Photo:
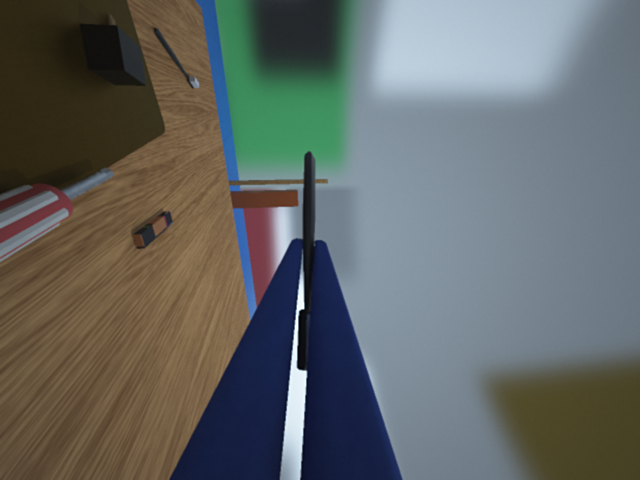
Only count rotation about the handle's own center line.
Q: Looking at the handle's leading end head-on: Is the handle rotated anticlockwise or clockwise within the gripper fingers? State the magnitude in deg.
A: Clockwise, 28.9 degrees
